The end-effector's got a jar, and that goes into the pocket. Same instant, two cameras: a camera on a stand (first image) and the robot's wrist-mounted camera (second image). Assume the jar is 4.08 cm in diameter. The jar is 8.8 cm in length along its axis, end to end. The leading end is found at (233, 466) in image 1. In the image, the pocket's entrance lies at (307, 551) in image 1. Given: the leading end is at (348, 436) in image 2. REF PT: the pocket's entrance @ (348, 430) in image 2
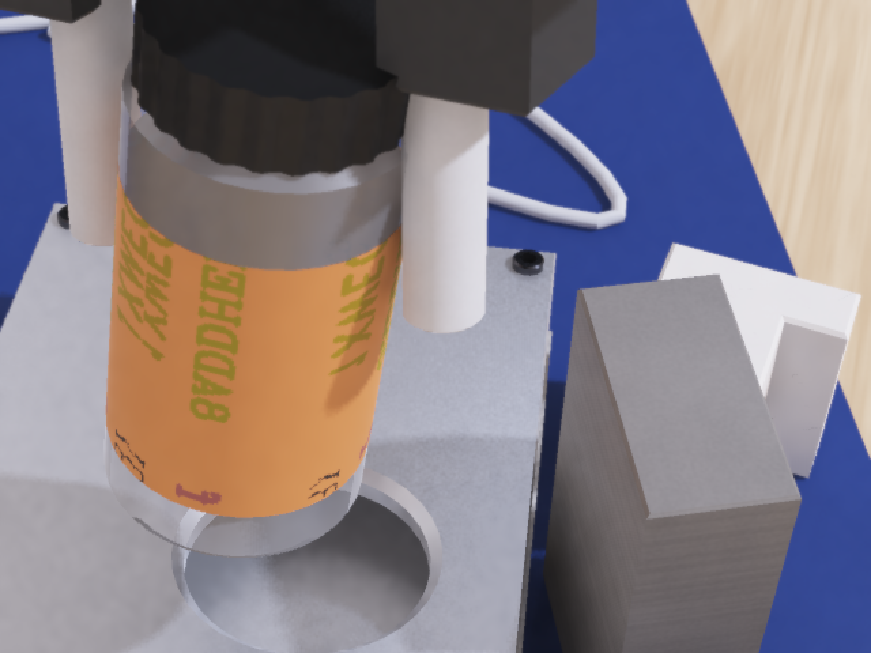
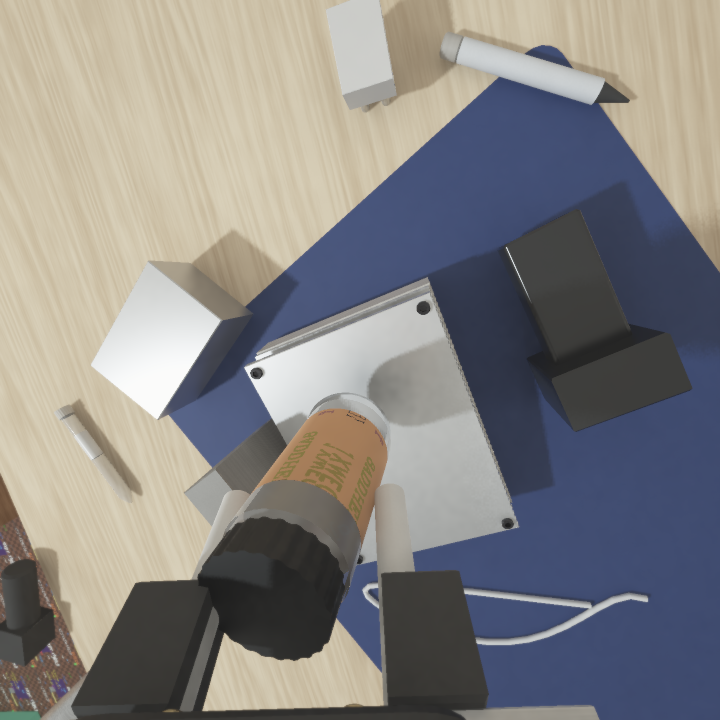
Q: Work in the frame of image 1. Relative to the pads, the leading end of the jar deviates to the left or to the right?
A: left
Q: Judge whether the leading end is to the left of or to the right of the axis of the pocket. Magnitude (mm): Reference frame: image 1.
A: left, 12.1 mm
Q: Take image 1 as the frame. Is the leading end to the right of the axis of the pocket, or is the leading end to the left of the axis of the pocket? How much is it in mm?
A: left, 12.1 mm
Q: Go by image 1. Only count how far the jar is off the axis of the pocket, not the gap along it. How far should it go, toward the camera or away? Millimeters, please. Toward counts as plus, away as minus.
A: -9.4 mm
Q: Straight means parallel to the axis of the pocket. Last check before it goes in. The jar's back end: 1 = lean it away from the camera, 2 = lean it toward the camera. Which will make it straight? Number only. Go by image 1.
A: 1
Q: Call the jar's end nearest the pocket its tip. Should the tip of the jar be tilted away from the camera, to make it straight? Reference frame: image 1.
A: No
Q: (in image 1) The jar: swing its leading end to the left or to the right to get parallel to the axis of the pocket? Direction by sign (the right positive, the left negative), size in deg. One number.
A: +5.6
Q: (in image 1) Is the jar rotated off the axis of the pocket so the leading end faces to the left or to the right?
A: left
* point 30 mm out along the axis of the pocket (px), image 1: (308, 423)
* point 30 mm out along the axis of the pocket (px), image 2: (338, 462)
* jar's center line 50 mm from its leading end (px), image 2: (311, 510)
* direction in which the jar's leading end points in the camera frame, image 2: [0.23, -0.34, 0.91]
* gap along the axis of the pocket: 29.6 mm
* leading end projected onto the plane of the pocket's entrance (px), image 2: (356, 407)
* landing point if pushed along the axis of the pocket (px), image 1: (236, 593)
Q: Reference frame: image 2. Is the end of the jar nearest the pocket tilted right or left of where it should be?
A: right
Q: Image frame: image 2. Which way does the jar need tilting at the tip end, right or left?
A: Left
